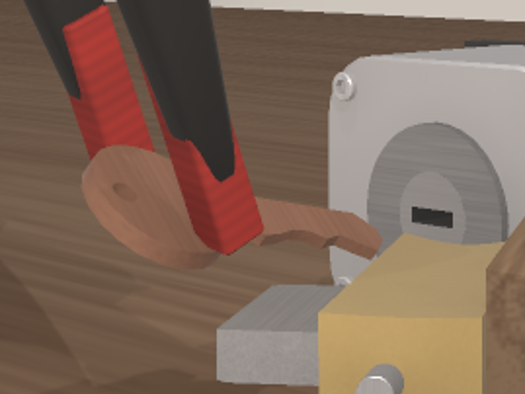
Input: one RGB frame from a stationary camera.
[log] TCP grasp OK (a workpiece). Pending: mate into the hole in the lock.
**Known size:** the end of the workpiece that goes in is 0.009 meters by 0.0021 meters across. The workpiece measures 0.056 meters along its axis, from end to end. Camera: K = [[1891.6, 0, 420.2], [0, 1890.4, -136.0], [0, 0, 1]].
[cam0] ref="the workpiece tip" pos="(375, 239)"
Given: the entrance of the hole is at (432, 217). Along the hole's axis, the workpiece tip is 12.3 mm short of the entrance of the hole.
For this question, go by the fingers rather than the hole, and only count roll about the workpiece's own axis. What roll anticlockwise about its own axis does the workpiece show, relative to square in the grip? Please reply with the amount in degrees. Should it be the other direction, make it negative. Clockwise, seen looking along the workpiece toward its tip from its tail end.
-27
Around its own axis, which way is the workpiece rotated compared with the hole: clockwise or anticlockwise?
Clockwise
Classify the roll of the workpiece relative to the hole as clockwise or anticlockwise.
Clockwise
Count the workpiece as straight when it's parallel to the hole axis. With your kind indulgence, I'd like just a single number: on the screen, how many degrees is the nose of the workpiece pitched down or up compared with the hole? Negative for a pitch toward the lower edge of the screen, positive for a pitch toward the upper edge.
-13°
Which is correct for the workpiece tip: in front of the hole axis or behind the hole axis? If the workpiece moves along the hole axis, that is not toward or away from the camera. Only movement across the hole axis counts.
Behind
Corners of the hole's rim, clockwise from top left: (411, 206), (453, 212), (453, 228), (411, 222)
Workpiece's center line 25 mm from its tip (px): (258, 221)
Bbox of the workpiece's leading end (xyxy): [368, 228, 383, 249]
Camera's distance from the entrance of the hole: 31.7 cm
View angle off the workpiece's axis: 45°
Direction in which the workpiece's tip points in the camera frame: [0.69, 0.24, 0.68]
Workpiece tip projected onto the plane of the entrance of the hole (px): (428, 229)
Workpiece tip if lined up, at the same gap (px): (378, 226)
